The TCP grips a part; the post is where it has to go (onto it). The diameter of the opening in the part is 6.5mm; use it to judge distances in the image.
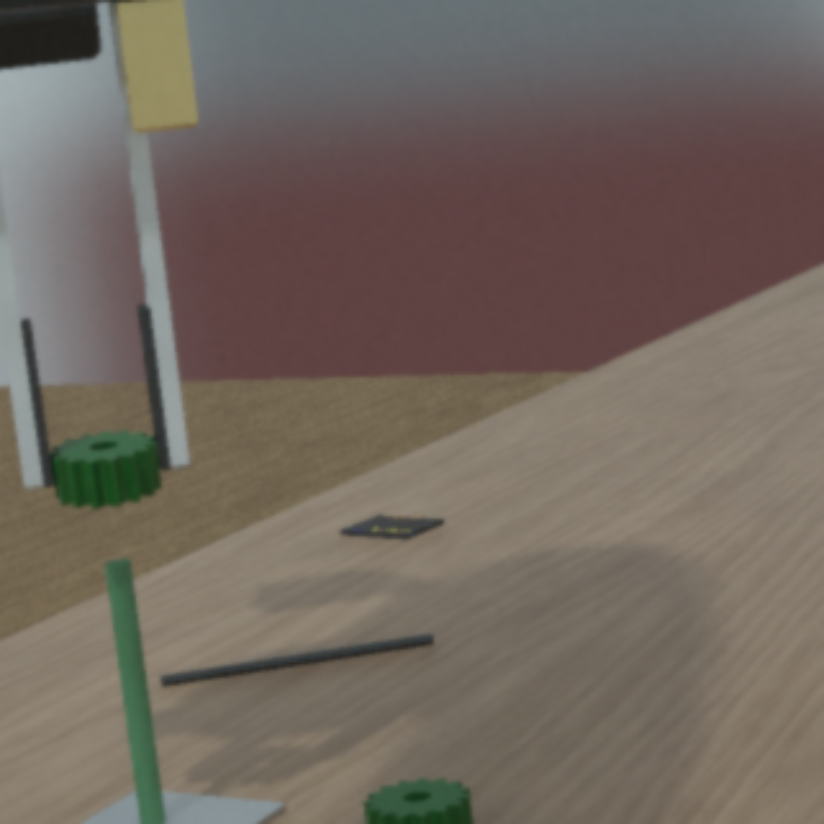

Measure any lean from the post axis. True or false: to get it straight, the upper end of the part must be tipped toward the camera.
False
